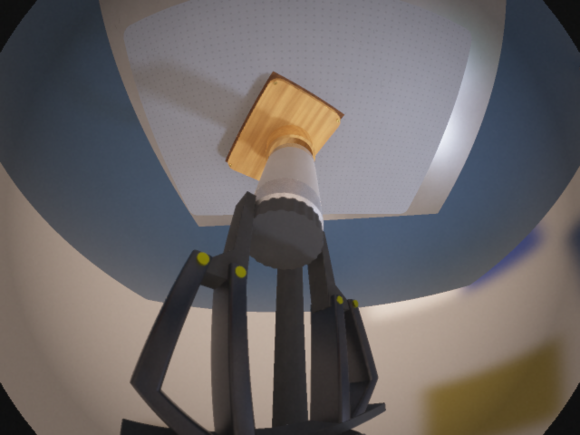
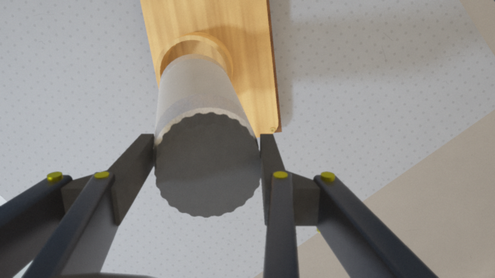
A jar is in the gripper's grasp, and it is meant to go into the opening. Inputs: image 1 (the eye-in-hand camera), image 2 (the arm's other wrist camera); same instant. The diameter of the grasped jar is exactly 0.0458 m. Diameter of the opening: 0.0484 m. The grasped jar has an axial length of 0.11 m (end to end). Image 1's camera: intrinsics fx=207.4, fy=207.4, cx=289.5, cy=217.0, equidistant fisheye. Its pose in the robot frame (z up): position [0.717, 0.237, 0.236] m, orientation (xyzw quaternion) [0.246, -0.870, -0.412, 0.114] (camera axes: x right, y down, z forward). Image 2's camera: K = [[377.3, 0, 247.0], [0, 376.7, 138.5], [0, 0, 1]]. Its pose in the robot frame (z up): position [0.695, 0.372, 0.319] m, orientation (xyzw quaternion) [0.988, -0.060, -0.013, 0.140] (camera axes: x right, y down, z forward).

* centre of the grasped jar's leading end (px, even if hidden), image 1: [291, 164]
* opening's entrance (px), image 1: [290, 157]
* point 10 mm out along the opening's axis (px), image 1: [291, 162]
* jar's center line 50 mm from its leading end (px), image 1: [288, 188]
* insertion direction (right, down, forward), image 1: [-0.03, -0.73, 0.68]
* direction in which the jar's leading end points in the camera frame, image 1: [0.05, -0.59, 0.81]
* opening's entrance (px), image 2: [193, 74]
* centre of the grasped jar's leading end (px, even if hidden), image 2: [195, 87]
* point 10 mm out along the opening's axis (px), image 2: [191, 77]
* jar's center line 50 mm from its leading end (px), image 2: [200, 116]
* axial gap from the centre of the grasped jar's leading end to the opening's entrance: 24.5 mm
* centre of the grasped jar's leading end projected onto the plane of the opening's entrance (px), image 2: [199, 80]
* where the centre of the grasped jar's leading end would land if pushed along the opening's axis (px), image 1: [290, 152]
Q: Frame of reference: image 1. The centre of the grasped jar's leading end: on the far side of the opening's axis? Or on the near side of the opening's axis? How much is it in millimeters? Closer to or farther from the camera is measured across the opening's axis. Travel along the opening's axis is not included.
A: near side, 5.7 mm
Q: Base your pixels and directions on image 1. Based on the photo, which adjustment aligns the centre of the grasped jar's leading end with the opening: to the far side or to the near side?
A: far side
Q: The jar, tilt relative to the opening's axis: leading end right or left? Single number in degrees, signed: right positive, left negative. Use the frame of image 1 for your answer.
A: 4
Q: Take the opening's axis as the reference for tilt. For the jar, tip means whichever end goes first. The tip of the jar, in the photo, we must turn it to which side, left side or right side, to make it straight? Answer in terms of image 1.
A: left
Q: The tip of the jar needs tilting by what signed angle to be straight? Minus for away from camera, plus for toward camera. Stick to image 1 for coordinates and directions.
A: +11°
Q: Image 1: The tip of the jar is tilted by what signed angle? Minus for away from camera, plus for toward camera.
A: -11°
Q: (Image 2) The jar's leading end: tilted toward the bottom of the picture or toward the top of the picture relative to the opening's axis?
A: up
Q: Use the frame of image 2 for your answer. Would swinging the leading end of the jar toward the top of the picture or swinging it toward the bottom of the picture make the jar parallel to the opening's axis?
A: down
